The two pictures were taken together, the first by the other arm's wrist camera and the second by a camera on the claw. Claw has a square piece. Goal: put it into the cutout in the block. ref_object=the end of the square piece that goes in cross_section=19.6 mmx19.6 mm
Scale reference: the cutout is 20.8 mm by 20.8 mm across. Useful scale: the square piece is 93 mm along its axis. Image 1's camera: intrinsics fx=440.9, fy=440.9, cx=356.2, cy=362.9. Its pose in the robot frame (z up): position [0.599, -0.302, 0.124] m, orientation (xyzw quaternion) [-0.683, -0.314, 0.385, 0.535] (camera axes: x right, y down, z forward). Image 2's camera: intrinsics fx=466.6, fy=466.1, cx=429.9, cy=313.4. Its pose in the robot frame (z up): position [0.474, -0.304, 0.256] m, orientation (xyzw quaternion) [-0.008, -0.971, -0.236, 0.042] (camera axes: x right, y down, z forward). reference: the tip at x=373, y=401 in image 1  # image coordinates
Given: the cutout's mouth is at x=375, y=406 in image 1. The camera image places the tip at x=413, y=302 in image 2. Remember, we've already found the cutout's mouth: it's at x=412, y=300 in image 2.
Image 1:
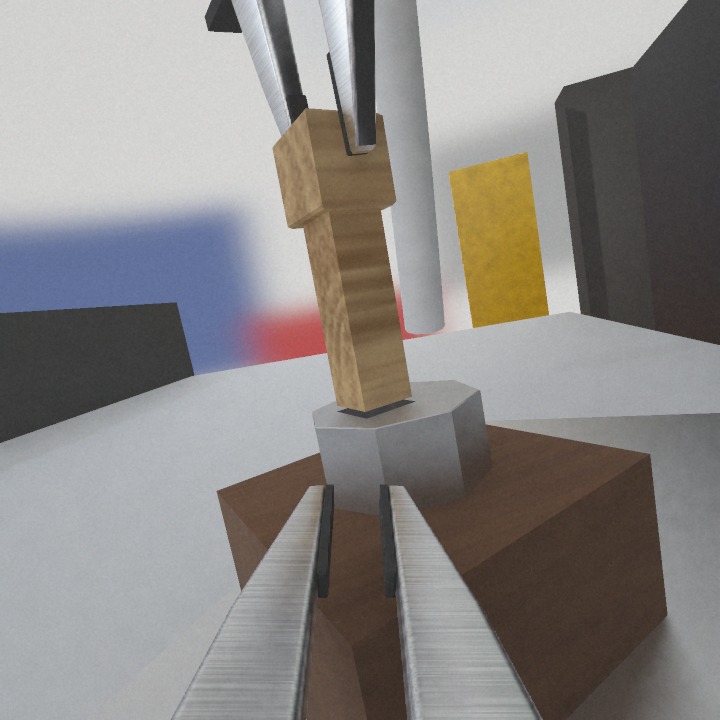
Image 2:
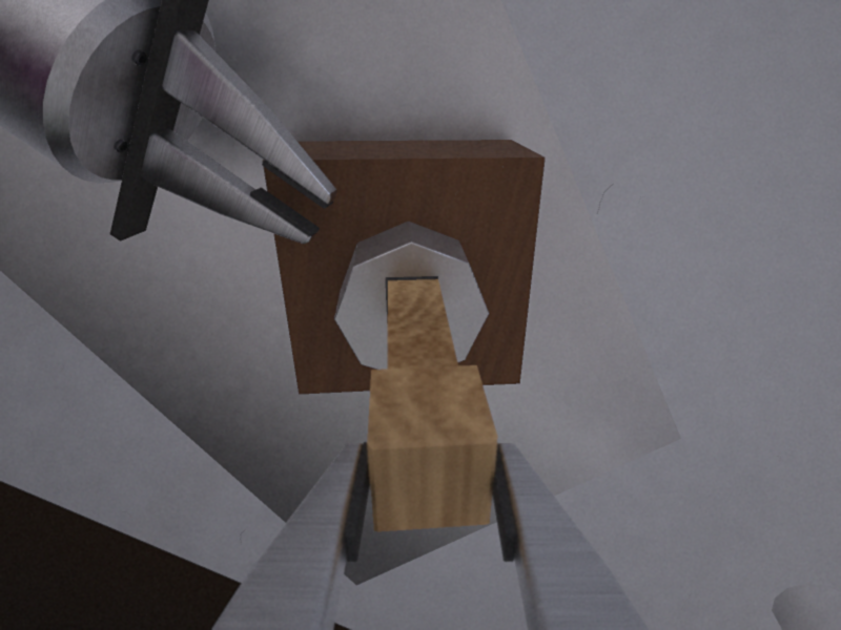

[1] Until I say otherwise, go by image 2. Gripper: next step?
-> It's lined up and straight, so slide it straight in.
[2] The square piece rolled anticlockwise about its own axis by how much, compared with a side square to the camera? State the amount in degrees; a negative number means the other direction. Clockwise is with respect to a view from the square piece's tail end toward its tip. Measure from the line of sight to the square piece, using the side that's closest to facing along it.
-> -5
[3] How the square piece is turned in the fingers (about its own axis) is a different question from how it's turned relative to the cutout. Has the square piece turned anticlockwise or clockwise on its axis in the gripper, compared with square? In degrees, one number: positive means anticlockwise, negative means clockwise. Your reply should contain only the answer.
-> 0
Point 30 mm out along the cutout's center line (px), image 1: x=359, y=323
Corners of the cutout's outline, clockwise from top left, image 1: x=336, y=411, x=382, y=396, x=416, y=401, x=366, y=418
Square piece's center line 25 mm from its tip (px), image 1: x=361, y=332
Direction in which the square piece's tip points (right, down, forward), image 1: [0.18, 0.98, 0.13]
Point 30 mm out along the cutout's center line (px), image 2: x=416, y=338
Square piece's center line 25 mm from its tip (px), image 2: x=416, y=334
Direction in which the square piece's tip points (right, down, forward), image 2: [-0.08, -0.47, 0.88]
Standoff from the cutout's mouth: 2.0 mm
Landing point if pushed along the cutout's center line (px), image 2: x=413, y=300
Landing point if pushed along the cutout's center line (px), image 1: x=374, y=406
